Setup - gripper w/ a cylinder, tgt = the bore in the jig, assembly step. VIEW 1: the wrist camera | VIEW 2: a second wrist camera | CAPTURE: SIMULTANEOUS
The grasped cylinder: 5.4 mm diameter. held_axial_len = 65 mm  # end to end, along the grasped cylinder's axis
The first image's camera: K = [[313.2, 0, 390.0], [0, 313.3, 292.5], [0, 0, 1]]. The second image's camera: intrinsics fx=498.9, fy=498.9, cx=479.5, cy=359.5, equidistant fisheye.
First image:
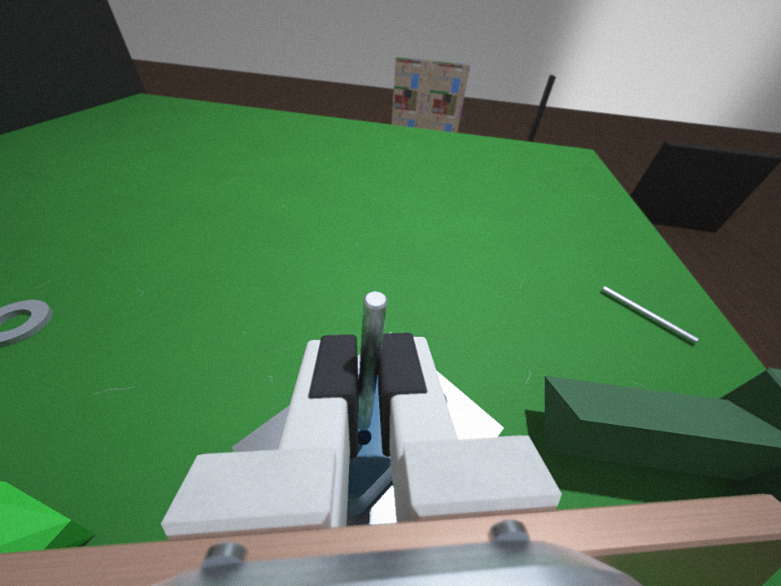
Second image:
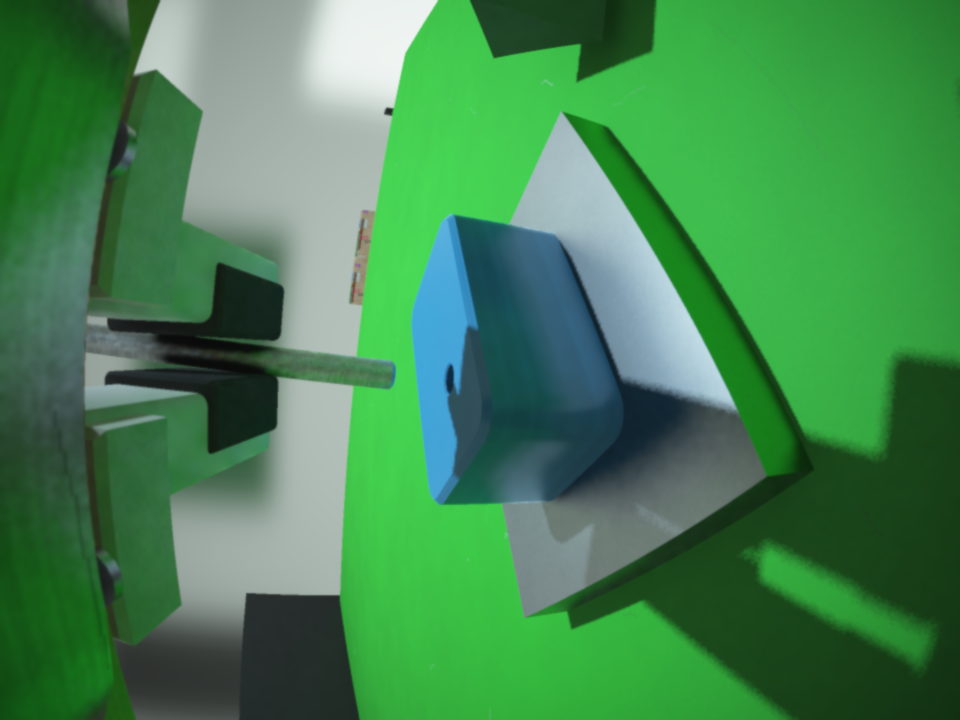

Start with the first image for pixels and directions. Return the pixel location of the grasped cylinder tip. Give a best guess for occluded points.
[363, 423]
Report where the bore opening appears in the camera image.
[363, 436]
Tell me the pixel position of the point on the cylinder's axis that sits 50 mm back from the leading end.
[371, 340]
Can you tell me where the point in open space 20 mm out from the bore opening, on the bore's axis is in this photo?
[363, 413]
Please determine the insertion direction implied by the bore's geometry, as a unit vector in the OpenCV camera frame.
[-0.06, 0.72, 0.70]
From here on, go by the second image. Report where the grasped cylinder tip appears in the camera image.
[393, 375]
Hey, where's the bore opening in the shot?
[448, 379]
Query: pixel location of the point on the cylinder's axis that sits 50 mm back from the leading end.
[131, 343]
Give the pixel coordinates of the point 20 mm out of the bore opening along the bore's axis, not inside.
[344, 371]
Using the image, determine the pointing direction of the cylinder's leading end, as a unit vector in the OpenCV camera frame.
[0.93, 0.12, 0.35]
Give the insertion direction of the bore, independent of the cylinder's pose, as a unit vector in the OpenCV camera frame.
[0.94, 0.08, 0.35]
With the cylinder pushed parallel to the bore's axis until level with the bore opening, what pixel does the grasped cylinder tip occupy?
[447, 379]
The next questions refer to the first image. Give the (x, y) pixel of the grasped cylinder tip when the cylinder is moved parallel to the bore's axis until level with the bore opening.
[363, 435]
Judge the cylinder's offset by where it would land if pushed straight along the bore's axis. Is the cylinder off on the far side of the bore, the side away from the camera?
Yes
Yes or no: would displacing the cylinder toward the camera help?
Yes
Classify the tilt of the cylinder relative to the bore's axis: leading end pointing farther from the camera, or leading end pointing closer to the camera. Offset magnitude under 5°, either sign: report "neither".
neither
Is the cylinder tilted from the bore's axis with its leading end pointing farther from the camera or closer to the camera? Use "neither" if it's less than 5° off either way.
neither
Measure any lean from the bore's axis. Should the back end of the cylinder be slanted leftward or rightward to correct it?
It should be slanted leftward.
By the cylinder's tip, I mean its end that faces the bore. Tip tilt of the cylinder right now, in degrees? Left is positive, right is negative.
+2°
